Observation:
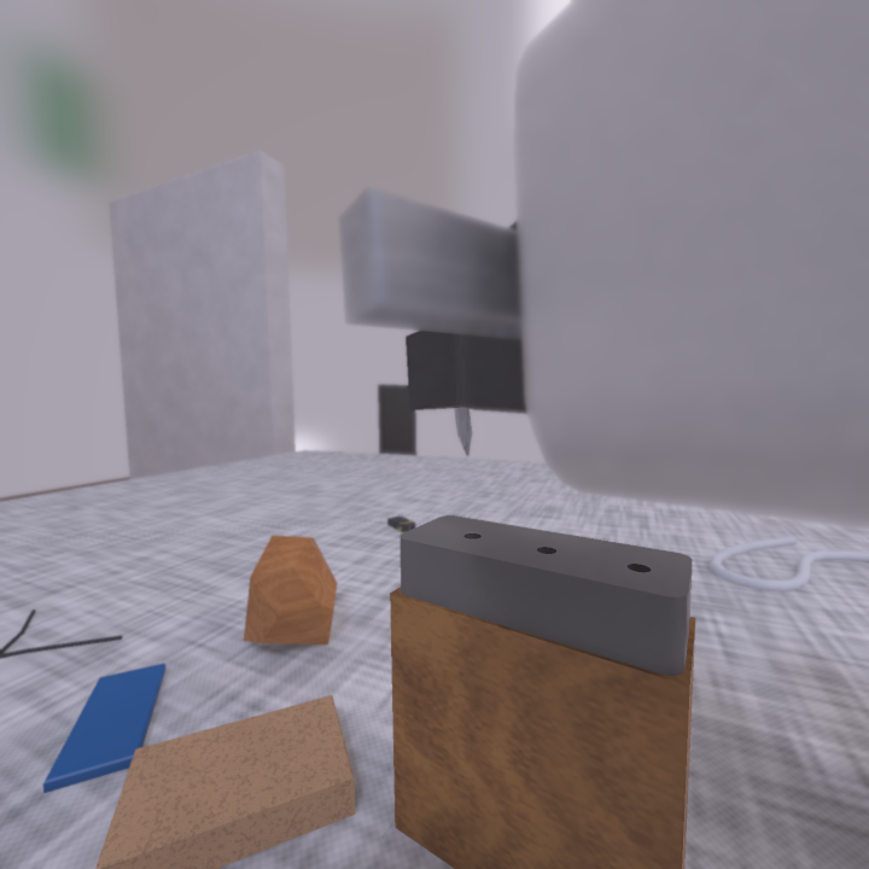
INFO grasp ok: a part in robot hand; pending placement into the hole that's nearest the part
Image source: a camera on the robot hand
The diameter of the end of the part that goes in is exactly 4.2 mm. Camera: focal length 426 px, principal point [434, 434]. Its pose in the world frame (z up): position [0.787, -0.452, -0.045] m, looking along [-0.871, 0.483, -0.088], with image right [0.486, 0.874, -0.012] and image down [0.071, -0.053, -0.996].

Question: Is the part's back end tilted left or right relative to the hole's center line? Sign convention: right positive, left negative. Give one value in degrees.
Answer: -6.9
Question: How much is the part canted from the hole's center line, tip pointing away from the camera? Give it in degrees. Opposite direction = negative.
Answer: +4.8
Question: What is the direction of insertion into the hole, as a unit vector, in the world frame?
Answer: [0.00, 0.00, -1.00]
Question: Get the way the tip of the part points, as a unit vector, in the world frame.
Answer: [0.00, 0.15, -0.99]
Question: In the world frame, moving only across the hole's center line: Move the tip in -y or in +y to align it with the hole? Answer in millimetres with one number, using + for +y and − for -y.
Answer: 0.0
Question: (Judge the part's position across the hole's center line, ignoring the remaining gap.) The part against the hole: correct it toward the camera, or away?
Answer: toward the camera
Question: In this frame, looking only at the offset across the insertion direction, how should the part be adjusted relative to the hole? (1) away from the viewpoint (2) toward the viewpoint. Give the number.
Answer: 2
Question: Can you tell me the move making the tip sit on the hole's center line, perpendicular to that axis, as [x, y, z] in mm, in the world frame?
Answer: [2.1, 0.0, 0.0]
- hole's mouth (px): [472, 536]
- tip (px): [467, 456]
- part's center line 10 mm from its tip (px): [463, 420]
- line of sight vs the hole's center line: 71.5°
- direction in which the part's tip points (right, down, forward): [0.14, 0.98, 0.16]
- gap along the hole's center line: 22.0 mm
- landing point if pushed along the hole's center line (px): [468, 534]
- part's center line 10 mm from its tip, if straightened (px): [467, 419]
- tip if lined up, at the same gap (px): [472, 457]
